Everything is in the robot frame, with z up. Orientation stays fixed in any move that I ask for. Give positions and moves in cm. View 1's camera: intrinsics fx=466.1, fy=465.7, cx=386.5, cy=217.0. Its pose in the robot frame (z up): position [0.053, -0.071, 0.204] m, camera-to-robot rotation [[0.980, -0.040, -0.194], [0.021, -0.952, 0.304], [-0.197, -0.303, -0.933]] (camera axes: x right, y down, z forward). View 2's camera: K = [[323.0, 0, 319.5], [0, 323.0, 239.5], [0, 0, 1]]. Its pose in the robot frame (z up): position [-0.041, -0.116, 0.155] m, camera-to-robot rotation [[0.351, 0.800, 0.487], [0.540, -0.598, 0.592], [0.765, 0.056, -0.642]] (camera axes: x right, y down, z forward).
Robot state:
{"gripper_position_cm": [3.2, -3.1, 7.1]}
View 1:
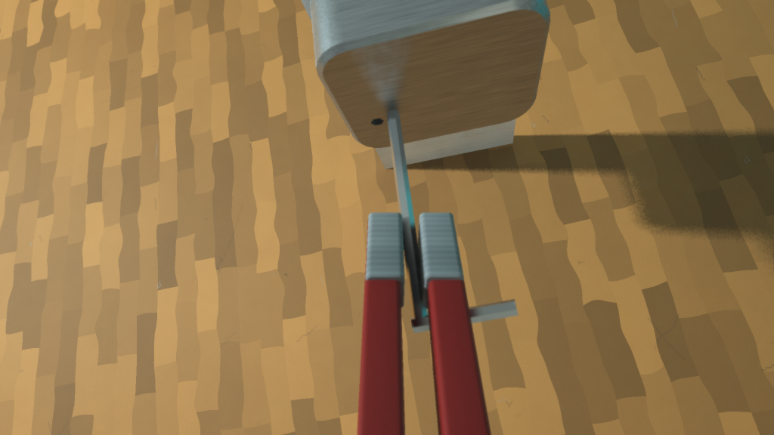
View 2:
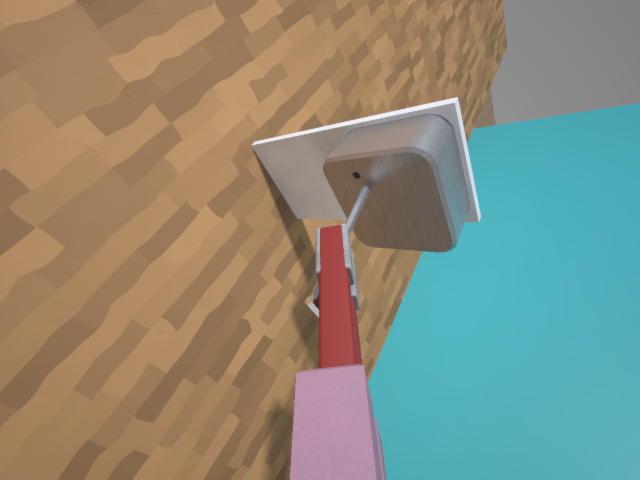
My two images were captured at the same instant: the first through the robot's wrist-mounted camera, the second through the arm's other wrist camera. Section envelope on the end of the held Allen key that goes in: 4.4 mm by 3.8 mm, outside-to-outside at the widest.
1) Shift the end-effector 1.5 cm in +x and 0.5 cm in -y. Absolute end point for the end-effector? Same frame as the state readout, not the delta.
[4.7, -3.6, 7.1]
